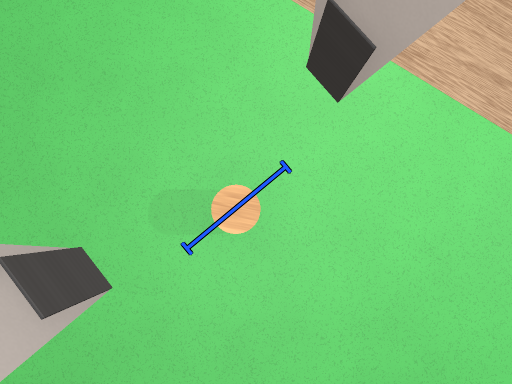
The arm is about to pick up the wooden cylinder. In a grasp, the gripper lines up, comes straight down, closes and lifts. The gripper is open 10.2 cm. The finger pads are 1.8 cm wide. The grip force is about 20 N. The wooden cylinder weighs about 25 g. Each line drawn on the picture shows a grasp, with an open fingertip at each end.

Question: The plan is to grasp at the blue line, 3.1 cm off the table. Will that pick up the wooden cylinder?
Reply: Yes
